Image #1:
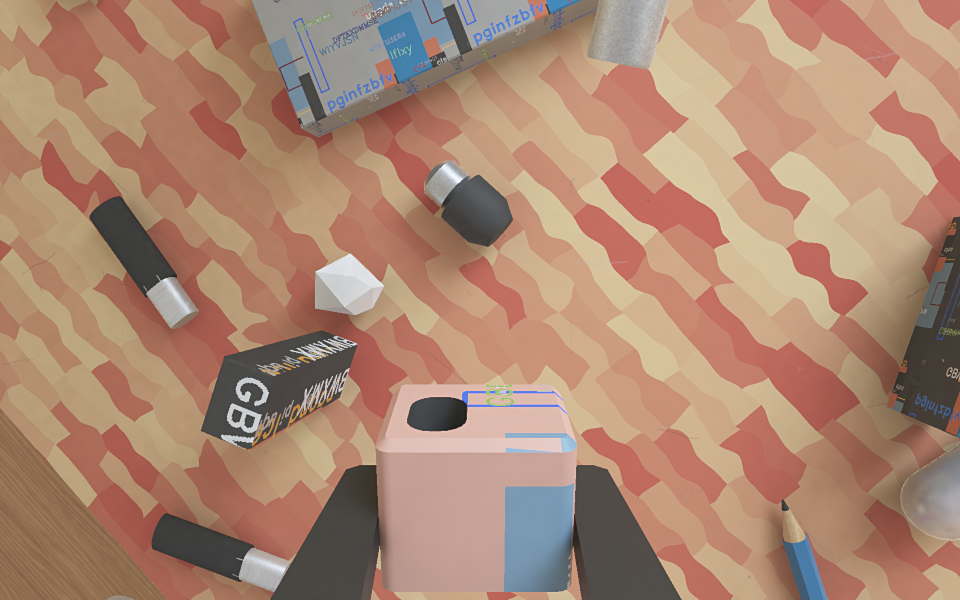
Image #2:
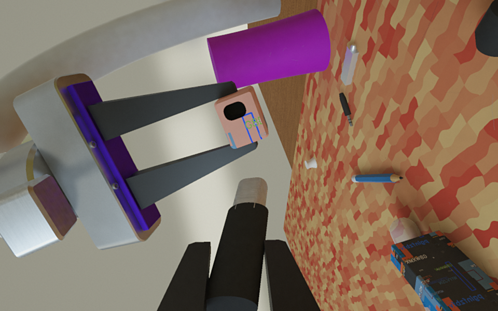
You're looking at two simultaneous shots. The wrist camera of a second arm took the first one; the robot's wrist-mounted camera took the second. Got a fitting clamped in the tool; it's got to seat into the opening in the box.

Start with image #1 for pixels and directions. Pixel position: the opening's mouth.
(437, 412)
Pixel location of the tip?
(617, 63)
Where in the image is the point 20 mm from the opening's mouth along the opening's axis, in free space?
(435, 298)
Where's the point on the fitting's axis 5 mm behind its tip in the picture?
(626, 27)
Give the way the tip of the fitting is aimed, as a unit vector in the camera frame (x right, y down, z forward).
[-0.18, 0.90, 0.41]
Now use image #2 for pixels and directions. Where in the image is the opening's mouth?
(234, 111)
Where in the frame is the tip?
(253, 186)
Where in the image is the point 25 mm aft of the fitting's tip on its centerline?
(245, 224)
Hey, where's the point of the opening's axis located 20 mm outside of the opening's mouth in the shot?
(232, 116)
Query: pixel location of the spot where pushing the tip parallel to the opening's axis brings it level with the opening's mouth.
(254, 151)
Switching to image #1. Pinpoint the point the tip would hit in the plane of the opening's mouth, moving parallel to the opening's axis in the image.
(599, 407)
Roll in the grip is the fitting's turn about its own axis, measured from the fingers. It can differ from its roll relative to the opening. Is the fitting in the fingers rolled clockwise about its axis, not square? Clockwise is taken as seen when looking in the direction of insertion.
no
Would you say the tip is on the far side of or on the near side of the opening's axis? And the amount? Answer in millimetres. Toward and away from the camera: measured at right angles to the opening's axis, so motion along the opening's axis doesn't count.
4 mm to the far side
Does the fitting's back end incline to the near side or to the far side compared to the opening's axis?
near side
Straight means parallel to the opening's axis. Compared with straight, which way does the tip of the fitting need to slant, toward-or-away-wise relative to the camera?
Toward the camera
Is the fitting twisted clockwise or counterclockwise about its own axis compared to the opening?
clockwise
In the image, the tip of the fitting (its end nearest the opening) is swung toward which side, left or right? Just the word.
left
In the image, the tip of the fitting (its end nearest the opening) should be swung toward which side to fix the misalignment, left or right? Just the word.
right
